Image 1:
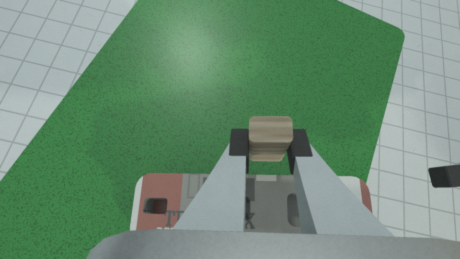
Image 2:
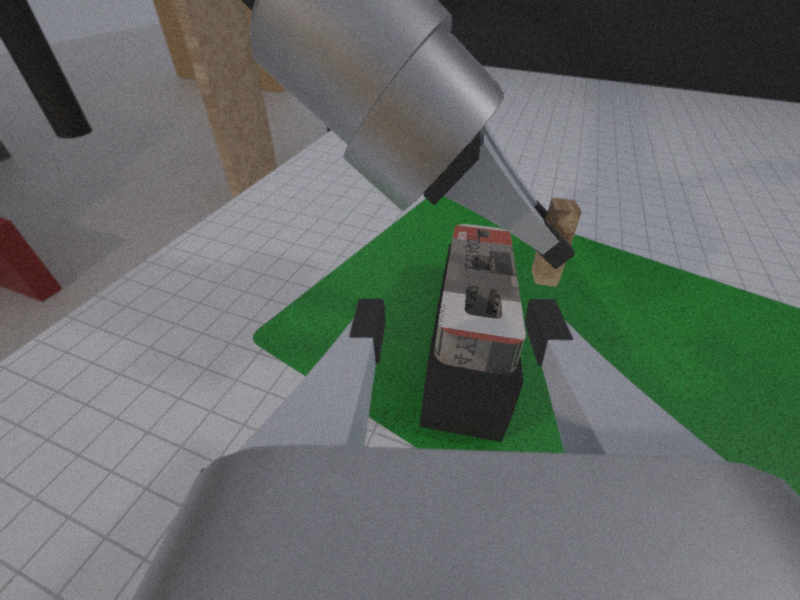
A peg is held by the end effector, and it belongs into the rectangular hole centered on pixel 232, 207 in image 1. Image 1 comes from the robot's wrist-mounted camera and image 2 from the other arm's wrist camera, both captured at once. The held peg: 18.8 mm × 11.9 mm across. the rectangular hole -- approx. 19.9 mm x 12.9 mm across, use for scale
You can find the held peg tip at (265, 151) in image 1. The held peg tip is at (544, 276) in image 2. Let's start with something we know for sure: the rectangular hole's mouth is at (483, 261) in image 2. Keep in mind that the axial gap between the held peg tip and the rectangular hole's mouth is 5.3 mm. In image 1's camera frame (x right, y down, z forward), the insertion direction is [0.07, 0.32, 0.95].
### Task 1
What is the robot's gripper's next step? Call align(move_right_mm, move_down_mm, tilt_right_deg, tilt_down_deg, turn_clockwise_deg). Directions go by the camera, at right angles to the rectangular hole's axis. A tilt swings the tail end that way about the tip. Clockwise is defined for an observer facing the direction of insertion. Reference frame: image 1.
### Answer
align(-19.8, 31.1, 0, 0, 0)
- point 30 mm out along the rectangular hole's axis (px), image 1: (228, 205)
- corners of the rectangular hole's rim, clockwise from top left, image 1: (215, 195), (249, 196), (249, 220), (214, 219)
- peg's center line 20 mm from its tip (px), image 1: (267, 141)
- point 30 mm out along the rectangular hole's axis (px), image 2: (493, 213)
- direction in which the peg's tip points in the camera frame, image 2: [-0.06, 0.84, 0.54]
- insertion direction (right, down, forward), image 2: [-0.06, 0.84, 0.54]
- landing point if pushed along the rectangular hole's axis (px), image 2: (541, 285)
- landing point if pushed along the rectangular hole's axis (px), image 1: (265, 153)
